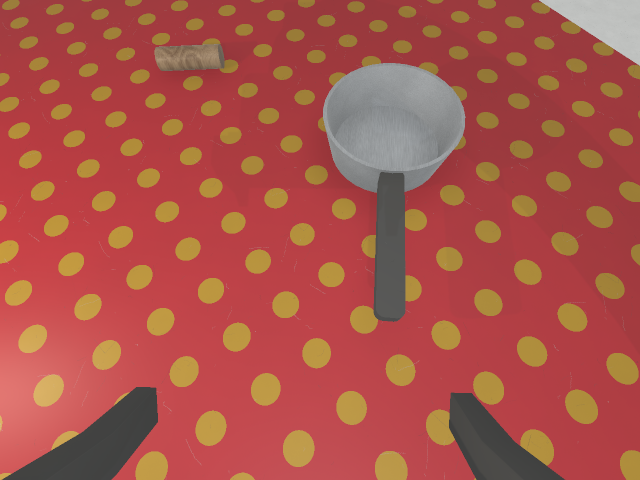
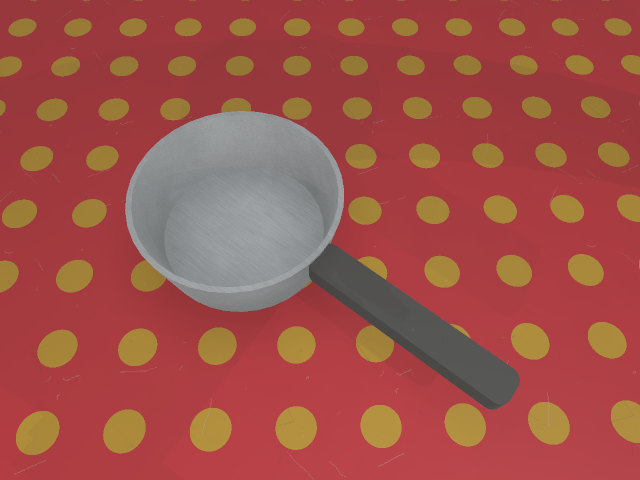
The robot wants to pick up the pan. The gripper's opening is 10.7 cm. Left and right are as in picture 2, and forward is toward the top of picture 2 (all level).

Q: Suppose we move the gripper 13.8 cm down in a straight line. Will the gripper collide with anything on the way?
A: No
